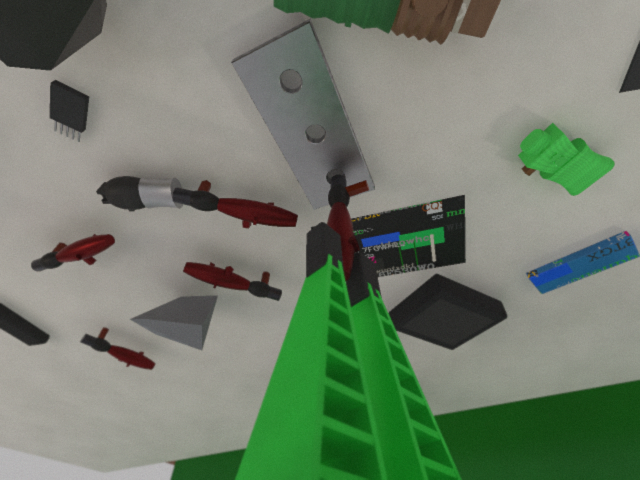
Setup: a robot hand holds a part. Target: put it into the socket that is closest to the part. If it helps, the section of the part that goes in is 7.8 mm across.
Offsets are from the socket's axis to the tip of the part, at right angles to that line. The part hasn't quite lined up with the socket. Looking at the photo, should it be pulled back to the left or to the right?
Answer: It should be pulled back to the left.
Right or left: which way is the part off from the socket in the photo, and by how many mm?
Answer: Right, 1.3 mm
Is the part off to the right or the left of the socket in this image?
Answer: The right
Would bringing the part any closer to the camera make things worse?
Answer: No
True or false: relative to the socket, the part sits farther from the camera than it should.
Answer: True
